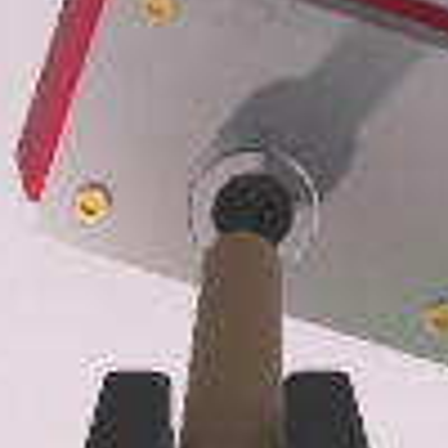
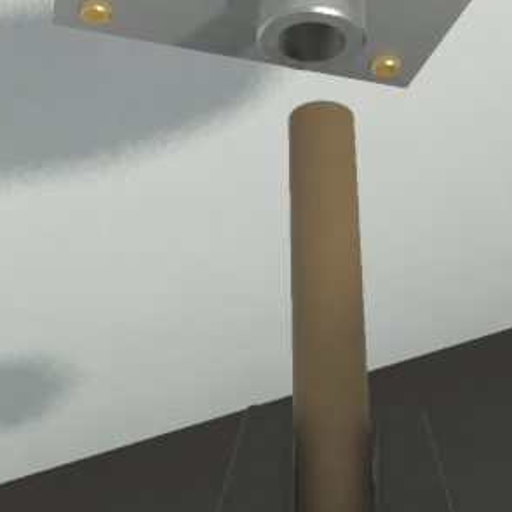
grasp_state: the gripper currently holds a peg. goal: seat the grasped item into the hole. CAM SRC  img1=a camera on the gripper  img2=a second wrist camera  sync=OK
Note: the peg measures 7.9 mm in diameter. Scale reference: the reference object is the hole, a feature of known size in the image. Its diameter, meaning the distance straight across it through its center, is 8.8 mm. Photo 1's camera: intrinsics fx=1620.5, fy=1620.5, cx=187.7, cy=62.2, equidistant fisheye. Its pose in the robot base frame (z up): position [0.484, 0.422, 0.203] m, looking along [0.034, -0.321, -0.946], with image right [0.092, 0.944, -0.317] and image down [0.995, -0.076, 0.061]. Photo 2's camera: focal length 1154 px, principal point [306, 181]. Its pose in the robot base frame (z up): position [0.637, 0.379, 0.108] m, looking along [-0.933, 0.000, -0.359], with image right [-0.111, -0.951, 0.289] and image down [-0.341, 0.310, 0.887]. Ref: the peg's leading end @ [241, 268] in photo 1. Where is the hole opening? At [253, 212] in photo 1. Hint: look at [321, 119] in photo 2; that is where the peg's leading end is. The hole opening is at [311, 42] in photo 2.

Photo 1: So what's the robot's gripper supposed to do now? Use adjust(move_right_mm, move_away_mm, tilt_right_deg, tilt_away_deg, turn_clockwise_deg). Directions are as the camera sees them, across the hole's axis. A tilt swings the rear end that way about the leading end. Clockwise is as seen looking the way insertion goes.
adjust(1.4, -2.2, 2, -3, 0)
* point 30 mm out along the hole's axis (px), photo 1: [258, 301]
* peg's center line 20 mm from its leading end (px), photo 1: [236, 348]
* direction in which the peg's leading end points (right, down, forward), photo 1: [0.05, -0.23, 0.97]
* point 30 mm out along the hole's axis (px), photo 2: [309, 260]
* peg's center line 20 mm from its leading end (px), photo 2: [326, 269]
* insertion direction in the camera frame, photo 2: [0.01, -0.89, 0.46]
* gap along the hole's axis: 12.7 mm
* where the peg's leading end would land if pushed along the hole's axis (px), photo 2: [321, 31]
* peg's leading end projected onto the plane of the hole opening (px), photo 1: [240, 233]

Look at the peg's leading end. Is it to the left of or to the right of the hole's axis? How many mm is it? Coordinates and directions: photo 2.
1.3 mm right
